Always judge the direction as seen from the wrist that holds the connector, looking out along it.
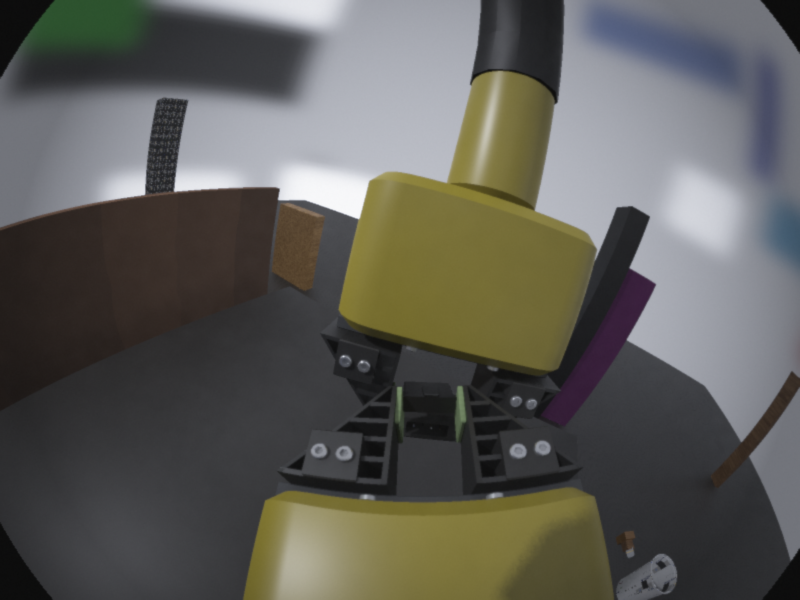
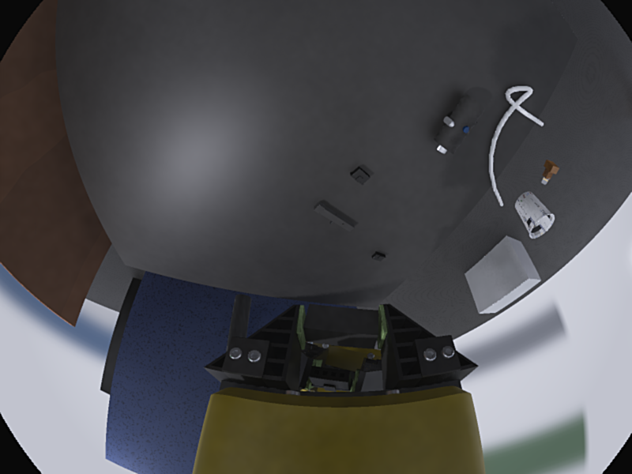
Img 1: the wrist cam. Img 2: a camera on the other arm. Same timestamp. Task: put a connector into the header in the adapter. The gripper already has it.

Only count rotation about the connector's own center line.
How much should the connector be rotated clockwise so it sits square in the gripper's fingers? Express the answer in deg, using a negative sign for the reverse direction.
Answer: -6
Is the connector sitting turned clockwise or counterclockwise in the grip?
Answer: Clockwise
